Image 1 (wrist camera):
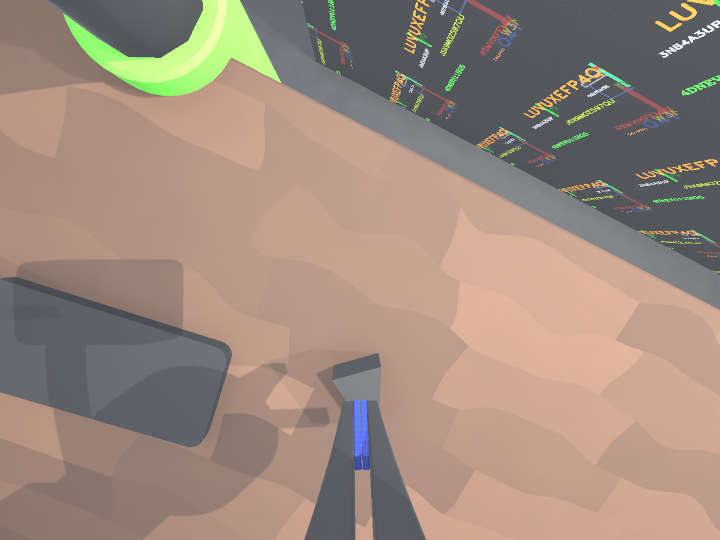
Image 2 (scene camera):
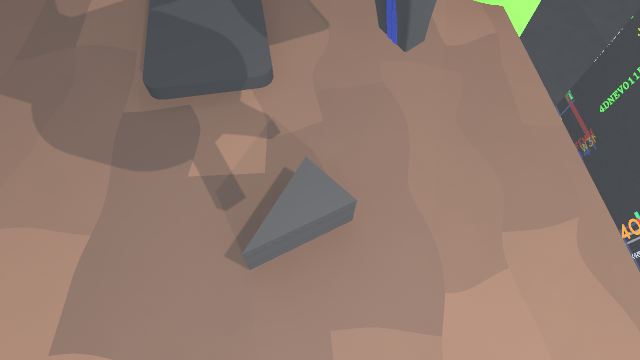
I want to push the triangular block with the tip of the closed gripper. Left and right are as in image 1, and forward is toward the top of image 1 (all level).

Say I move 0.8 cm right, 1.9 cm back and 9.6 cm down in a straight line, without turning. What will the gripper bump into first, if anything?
The triangular block
